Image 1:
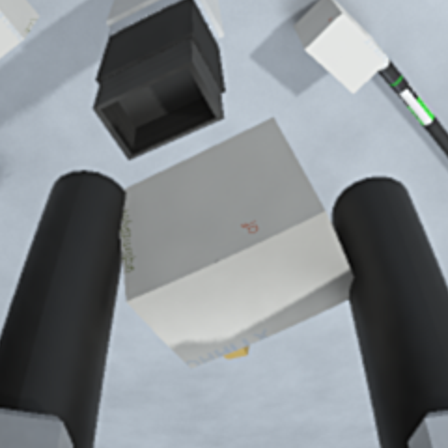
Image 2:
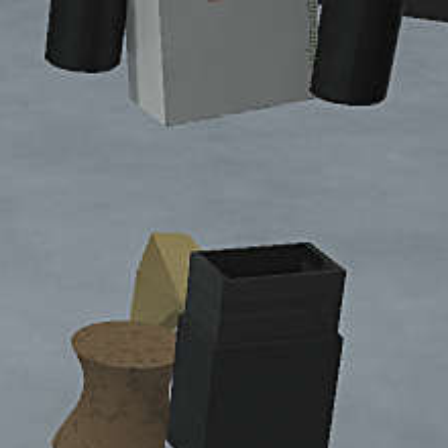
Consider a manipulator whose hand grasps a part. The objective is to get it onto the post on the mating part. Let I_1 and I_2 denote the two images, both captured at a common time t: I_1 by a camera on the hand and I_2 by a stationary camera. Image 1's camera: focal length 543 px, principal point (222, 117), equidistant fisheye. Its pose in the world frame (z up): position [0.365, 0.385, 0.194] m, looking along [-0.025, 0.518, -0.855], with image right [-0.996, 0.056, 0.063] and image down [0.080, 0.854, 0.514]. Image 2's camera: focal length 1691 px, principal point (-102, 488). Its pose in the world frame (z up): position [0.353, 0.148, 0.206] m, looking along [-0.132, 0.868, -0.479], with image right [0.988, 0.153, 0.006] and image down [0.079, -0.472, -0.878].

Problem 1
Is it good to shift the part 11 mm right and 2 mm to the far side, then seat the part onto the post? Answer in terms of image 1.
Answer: No. That move goes the wrong way. Swing the part's tail end 8° left, pivoting on its leading end. Move the part 11 mm left and 2 mm to the far side. Then guide it straight on.
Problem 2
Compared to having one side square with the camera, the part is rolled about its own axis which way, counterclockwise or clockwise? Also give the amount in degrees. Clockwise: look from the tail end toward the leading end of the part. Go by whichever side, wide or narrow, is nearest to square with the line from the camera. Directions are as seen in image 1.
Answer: 10° counterclockwise
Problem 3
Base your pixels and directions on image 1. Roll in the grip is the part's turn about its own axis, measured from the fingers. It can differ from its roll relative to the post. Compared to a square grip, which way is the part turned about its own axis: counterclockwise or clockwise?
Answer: Counterclockwise
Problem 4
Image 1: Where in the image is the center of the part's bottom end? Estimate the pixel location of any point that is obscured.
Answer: (217, 194)
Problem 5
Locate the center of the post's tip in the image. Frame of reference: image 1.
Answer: (158, 113)
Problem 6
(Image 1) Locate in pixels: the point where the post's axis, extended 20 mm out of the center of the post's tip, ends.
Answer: (154, 170)
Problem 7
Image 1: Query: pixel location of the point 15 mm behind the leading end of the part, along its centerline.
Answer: (238, 258)
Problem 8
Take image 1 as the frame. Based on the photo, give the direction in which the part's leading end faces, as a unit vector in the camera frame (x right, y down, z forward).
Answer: [-0.20, -0.49, 0.85]
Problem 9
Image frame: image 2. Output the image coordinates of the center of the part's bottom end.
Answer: (222, 100)
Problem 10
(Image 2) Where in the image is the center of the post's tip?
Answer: (267, 261)
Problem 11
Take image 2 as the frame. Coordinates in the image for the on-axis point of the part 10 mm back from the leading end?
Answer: (219, 41)
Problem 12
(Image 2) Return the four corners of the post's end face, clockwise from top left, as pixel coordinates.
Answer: (190, 251), (309, 241), (346, 270), (223, 281)
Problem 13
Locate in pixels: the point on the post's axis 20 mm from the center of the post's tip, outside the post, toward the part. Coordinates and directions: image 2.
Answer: (280, 152)
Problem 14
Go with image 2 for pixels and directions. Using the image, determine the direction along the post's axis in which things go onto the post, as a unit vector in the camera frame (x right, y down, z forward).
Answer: [-0.01, 0.88, 0.48]
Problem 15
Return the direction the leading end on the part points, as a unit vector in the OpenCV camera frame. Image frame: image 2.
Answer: [0.13, 0.88, 0.47]
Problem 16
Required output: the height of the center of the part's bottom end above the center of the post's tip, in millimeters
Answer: 29
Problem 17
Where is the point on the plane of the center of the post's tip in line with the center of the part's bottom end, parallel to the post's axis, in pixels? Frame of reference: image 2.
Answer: (206, 258)
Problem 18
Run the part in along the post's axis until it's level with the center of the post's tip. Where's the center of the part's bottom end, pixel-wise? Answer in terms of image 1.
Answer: (210, 106)
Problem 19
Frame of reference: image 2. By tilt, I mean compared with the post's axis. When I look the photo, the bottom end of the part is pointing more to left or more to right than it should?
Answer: right
